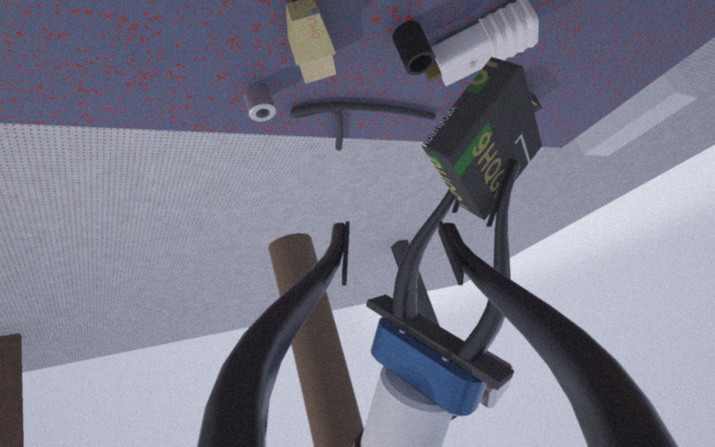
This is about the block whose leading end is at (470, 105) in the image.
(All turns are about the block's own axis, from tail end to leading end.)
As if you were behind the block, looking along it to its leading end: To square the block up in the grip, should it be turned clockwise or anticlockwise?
clockwise
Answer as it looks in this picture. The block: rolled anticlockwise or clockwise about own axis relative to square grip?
clockwise
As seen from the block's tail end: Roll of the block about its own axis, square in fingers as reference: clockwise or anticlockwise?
anticlockwise
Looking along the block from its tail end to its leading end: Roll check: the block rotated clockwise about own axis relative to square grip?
no
